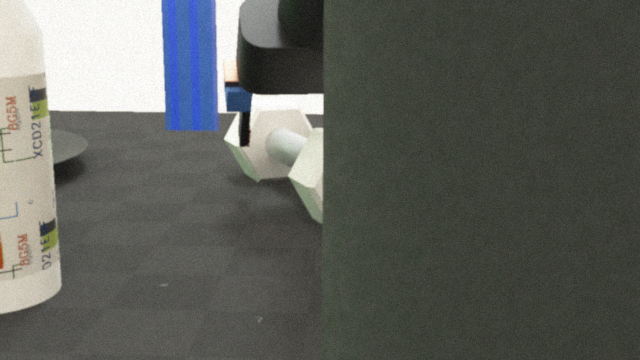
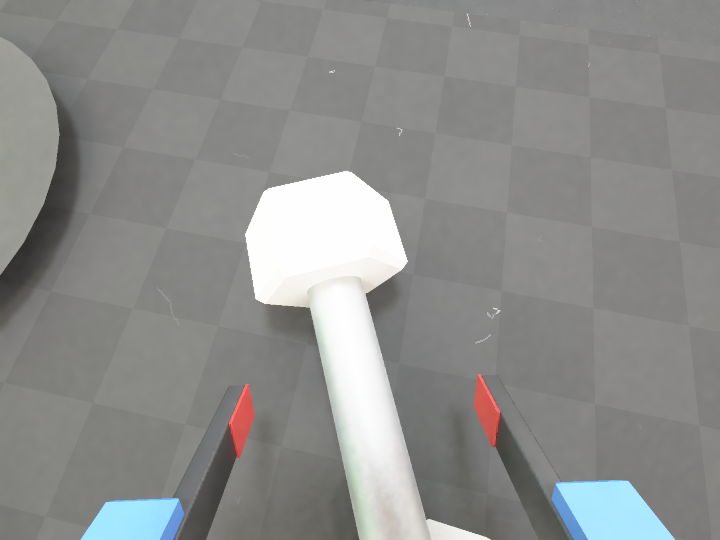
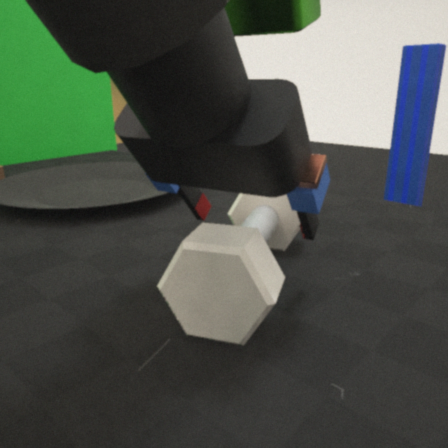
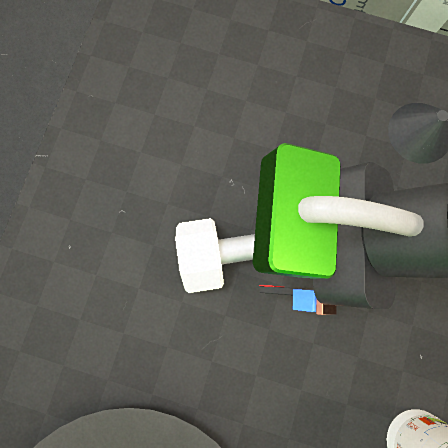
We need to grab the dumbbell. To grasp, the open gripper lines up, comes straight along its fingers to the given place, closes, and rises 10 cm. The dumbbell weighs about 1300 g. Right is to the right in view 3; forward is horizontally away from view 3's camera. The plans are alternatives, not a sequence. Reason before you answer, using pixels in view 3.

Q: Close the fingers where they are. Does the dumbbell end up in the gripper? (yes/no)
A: Open fingertips: (207, 213) and (306, 230)
Their height above the table: 4.1 cm
Way in: clear.
The fingers overlap it by 0.5 cm from their tips.
They meet a corner or a slope.
That's too steep for friction to hold.
Answer: no

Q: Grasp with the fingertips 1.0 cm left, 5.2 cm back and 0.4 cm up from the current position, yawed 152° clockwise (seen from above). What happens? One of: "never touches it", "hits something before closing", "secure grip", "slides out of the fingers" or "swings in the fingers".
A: Open fingertips: (178, 243) and (309, 243)
Their height above the table: 4.6 cm
Way in: clear.
The fingers overlap it by 1.0 cm from their tips.
They meet a corner or a slope.
That's too steep for friction to hold.
Answer: slides out of the fingers
